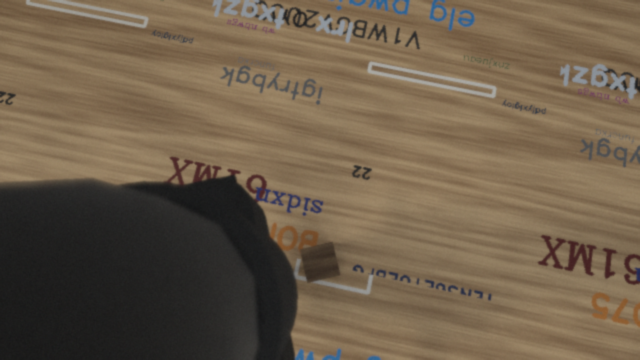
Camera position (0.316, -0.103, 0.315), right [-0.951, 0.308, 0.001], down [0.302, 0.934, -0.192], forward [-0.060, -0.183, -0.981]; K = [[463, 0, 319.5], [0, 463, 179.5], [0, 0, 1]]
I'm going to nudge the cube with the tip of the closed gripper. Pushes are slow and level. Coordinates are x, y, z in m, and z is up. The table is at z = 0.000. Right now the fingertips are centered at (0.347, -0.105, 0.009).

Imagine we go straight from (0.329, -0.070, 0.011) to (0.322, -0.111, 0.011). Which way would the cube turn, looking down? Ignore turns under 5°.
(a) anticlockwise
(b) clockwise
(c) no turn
b
